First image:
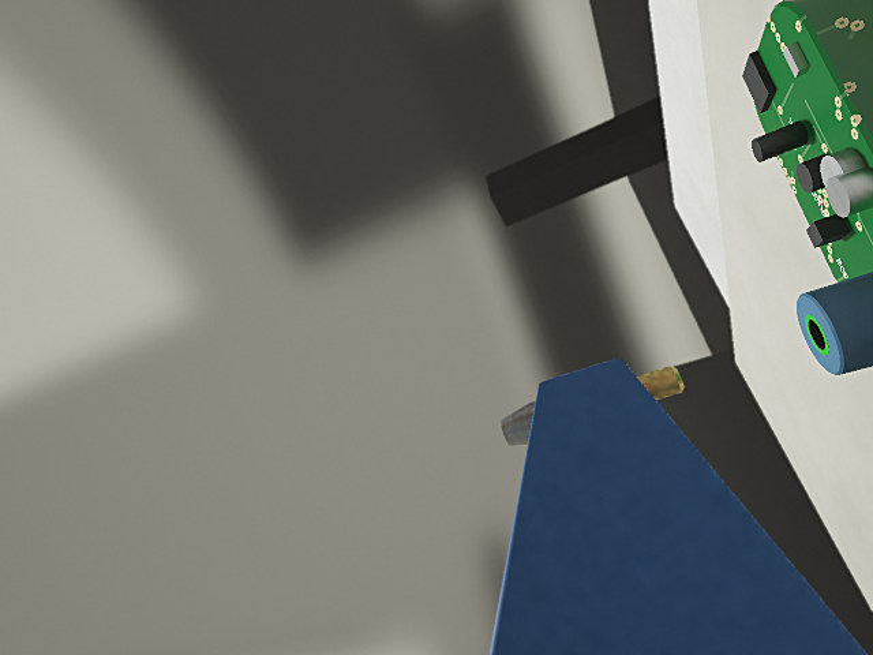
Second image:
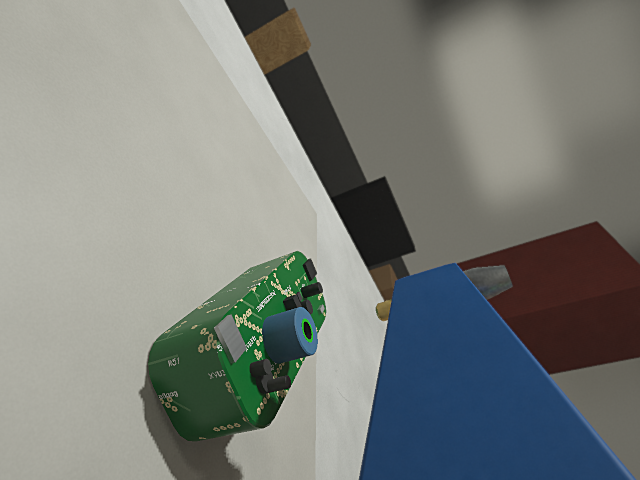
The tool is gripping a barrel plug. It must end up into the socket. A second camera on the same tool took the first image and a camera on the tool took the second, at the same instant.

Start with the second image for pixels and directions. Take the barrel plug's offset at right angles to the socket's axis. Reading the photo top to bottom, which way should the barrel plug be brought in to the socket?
Toward the top
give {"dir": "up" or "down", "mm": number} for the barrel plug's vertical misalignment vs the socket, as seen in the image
{"dir": "down", "mm": 0.7}
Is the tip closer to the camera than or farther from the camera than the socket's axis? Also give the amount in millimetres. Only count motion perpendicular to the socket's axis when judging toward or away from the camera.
closer, 0.6 mm
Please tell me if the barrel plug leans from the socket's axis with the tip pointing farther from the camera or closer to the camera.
farther
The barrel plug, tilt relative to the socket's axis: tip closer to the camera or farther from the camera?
farther
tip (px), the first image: [680, 377]
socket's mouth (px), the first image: [816, 334]
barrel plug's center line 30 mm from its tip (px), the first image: [533, 423]
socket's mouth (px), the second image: [307, 330]
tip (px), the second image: [378, 313]
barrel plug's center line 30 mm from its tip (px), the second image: [483, 283]
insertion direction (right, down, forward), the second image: [-0.89, 0.32, 0.33]
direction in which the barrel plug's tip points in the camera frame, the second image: [-0.87, 0.33, 0.36]
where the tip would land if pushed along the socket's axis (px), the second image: [307, 332]
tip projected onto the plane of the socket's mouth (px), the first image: [819, 338]
